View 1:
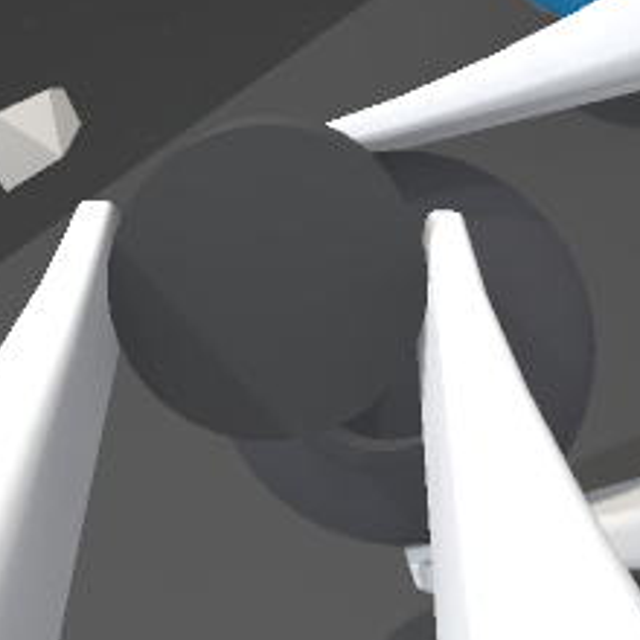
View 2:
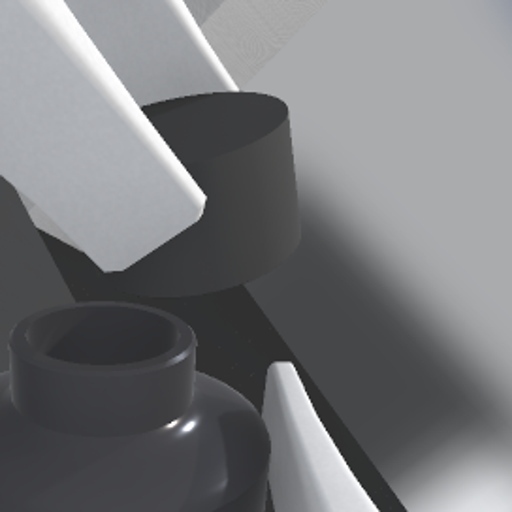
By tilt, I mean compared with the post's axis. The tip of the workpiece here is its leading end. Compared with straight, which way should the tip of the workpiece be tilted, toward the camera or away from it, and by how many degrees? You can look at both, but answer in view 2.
Toward the camera, 9°

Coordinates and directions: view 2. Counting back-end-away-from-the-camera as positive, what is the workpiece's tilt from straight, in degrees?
-9 degrees

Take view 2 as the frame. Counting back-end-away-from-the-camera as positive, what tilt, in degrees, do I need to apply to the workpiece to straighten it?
9 degrees

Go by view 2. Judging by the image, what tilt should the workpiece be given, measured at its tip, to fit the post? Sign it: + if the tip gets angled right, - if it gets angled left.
-13°

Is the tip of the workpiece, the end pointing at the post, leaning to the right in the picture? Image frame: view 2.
Yes

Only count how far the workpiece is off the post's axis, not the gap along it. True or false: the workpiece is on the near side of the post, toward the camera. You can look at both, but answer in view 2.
False

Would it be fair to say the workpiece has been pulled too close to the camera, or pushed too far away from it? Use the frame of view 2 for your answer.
pushed

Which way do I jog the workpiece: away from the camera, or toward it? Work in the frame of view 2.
toward

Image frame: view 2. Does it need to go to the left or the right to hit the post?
left

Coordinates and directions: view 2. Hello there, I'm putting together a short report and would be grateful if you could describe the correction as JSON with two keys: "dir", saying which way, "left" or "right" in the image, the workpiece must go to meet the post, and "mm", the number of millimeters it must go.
{"dir": "left", "mm": 14.2}

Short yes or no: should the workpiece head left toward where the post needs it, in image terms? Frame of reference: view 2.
Yes
